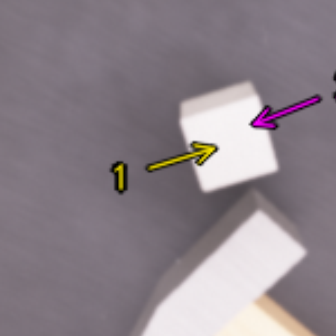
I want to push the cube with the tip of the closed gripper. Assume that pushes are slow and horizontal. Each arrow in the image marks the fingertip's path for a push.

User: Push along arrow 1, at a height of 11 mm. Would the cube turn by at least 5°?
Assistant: Yes.
